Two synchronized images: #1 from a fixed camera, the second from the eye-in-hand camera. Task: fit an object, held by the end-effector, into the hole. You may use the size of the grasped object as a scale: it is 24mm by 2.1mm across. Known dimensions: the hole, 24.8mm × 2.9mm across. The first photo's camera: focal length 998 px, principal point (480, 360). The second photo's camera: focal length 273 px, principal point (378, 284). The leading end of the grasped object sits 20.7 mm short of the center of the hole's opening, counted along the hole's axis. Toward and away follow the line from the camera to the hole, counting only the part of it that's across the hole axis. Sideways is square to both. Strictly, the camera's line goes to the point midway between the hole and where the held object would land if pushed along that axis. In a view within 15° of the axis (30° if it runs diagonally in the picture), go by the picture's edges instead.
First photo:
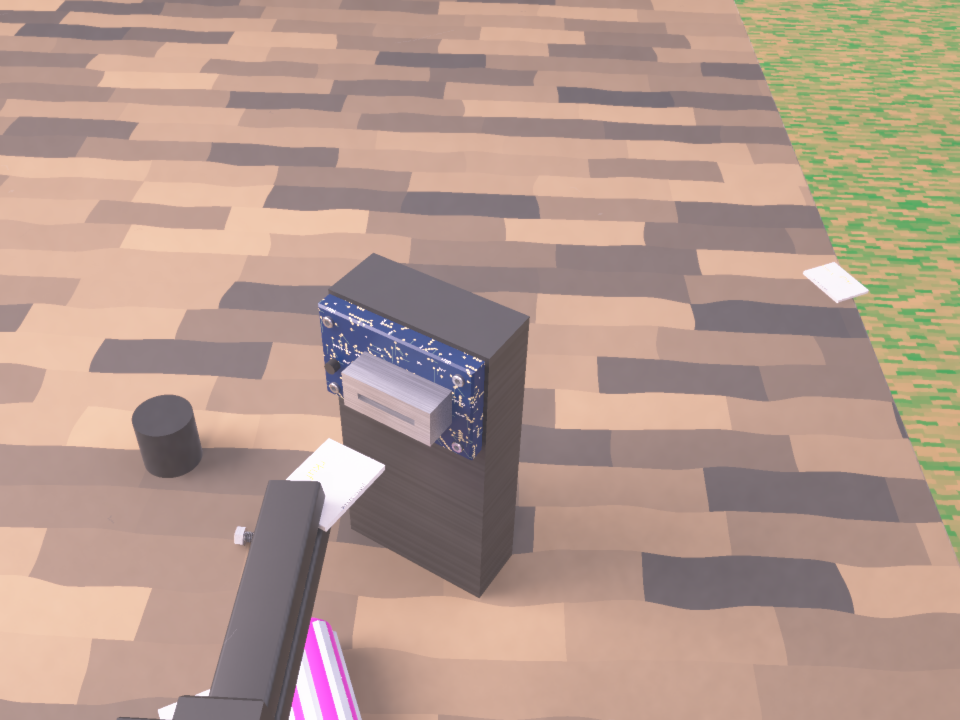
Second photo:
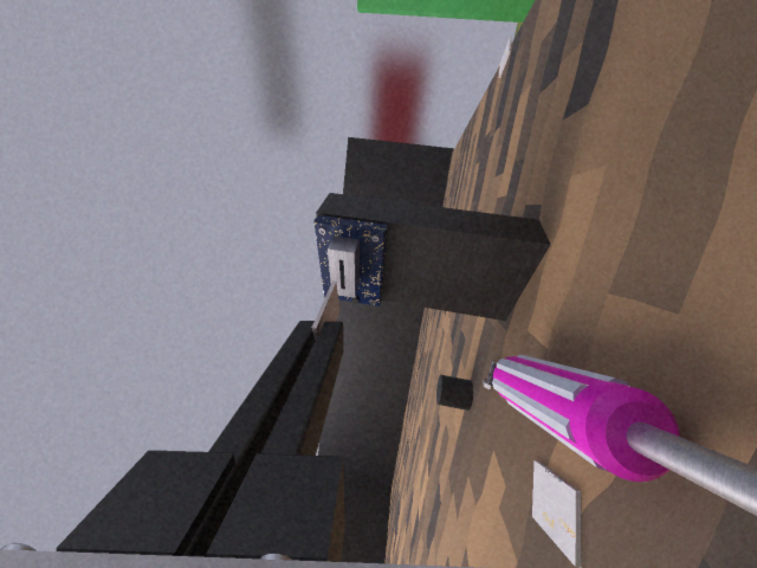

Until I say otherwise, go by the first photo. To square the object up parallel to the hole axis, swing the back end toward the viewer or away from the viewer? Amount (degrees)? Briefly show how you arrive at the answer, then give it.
Leading end at (357, 453)
10 mm back along its center line: (338, 471)
If it were straight, that would be at (338, 471)
The difference has a component of 0.0 px away from the viewer
At about 1.5 px/mm, that's 0.0 / 1.5 = 0.0 mm
Its back end leans asin(0.0 / 10) = 0° that way
Answer: 0 deg
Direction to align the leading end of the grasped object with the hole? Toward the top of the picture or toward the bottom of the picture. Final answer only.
Up
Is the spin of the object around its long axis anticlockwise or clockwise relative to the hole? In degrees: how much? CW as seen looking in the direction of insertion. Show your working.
Across its leading end, its midline runs from (329, 440) to (385, 467)
Matched to the hole, that would run from (329, 439) to (385, 467)
So it's rolled about 2° anticlockwise
Answer: 2 deg anticlockwise
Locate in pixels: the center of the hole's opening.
(385, 409)
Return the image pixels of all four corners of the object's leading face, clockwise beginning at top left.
(329, 438), (385, 464), (385, 469), (329, 442)
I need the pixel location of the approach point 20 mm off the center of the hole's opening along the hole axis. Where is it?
(351, 443)
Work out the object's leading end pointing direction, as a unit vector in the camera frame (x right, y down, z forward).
[0.53, -0.55, 0.64]
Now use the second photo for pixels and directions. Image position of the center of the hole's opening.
(342, 275)
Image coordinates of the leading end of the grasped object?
(336, 296)
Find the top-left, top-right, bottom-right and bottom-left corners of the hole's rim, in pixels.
(338, 259), (343, 260), (345, 289), (341, 288)
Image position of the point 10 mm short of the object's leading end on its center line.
(331, 309)
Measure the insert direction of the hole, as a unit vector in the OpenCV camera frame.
[0.18, -0.68, 0.71]
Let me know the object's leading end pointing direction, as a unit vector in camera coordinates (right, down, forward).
[0.18, -0.68, 0.71]
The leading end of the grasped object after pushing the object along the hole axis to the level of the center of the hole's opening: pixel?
(346, 272)
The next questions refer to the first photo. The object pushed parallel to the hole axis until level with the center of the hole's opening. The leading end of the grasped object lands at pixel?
(392, 417)
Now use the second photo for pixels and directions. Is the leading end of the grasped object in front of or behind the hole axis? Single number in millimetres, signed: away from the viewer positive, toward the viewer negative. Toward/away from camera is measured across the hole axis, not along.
-3.6
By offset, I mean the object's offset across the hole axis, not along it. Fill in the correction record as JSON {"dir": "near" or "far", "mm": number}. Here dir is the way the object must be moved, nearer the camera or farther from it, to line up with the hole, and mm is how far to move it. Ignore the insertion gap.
{"dir": "far", "mm": 3.6}
